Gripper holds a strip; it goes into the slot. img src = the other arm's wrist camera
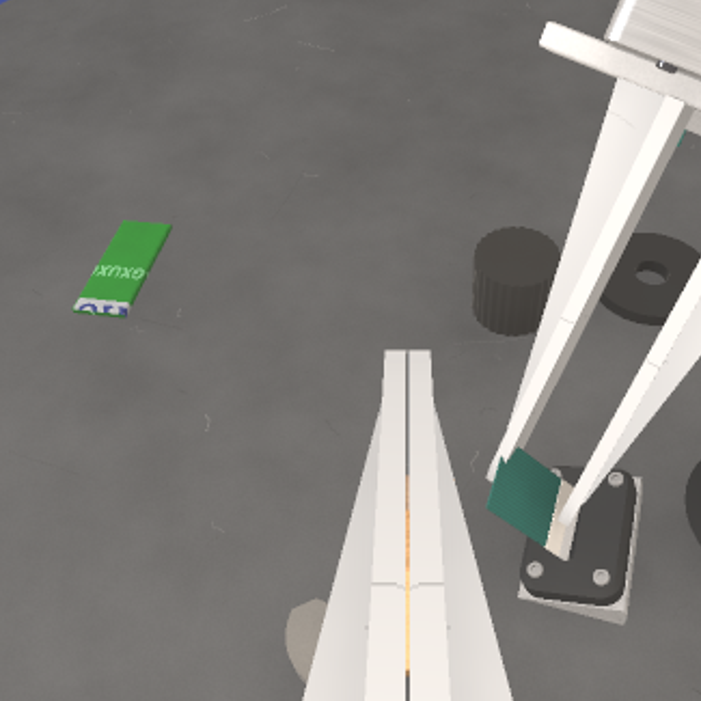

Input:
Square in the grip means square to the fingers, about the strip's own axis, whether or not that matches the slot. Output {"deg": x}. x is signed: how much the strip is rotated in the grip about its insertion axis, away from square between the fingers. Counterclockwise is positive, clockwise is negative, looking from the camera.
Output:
{"deg": 22.2}
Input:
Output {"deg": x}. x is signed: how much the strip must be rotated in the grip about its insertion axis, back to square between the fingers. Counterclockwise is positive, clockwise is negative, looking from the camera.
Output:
{"deg": -22.2}
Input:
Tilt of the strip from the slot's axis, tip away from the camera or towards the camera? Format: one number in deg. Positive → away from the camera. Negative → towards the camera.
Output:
-8.4
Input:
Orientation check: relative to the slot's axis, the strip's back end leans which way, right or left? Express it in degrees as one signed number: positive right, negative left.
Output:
-24.8
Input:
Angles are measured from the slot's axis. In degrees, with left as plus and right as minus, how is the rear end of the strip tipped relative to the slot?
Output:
+24.8°
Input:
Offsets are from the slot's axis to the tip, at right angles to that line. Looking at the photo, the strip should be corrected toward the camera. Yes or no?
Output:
No
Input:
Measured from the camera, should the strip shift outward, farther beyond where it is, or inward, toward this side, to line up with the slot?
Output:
Outward
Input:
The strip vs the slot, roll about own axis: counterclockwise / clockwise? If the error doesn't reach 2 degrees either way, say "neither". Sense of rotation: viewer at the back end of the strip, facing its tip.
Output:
clockwise
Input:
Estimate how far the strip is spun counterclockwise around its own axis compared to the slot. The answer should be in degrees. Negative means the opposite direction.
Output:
-5.7
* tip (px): (573, 527)
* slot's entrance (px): (574, 523)
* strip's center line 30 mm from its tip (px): (508, 481)
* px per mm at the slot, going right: 3.3
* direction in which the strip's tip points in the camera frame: [0.71, 0.52, 0.47]
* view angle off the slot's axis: 32.0 degrees
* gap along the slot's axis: 3.4 mm
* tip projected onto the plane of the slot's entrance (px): (575, 532)
